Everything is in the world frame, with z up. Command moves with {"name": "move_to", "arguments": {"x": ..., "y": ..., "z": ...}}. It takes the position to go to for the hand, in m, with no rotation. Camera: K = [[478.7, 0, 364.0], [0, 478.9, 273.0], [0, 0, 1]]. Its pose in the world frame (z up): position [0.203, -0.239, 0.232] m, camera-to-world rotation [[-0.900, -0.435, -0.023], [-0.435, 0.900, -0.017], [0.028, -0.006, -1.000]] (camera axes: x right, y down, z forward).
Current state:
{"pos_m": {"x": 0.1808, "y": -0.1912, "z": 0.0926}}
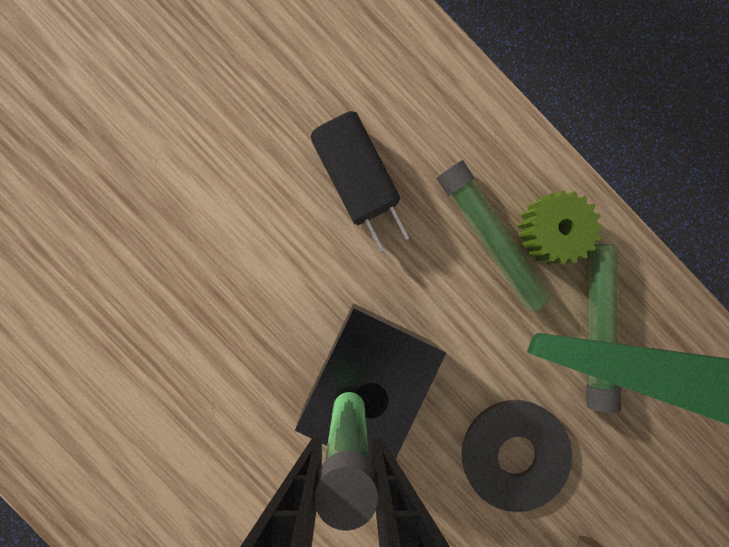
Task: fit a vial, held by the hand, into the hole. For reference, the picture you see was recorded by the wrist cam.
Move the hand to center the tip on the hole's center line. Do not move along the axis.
{"name": "move_to", "arguments": {"x": 0.1733, "y": -0.1961, "z": 0.0926}}
